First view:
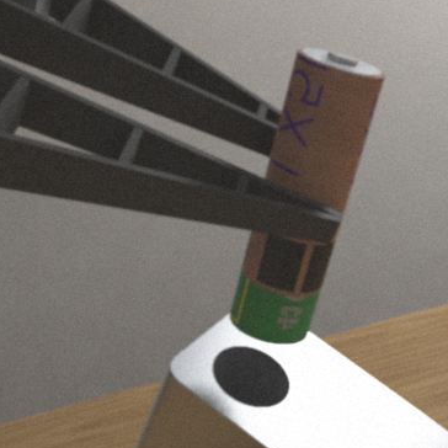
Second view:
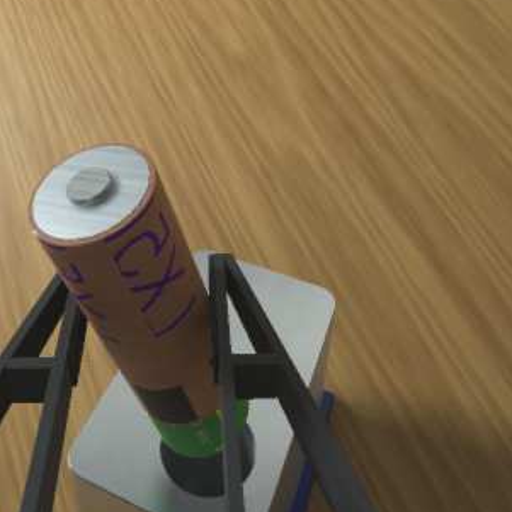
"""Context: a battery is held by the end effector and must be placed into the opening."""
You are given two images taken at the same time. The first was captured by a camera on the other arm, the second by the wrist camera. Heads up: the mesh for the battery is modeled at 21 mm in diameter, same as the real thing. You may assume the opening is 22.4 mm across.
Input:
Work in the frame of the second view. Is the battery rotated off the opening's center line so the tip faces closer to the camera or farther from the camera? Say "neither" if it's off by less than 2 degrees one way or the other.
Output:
farther
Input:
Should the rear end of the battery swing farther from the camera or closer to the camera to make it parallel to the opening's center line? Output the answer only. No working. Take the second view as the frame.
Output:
farther
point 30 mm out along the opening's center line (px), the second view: [209, 362]
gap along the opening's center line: 17.7 mm
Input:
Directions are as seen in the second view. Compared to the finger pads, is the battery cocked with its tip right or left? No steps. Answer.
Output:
right
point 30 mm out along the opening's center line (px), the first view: [290, 298]
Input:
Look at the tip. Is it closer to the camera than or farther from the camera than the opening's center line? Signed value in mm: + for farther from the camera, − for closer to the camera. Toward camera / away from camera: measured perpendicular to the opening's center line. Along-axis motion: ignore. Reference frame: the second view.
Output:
-1.8
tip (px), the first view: [268, 325]
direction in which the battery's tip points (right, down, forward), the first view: [-0.27, 0.87, 0.41]
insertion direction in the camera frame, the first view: [-0.39, 0.70, 0.60]
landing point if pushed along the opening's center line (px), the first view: [246, 370]
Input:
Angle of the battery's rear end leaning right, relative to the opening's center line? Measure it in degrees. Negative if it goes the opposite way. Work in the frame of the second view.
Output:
-14
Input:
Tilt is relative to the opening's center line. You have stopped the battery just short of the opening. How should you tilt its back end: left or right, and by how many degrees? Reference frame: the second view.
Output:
Right, 14°
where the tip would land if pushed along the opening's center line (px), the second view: [201, 454]
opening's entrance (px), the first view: [251, 376]
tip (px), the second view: [202, 406]
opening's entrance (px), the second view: [208, 446]
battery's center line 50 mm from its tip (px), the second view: [130, 267]
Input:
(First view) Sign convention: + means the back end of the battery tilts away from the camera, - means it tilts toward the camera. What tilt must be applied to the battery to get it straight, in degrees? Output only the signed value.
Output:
-13
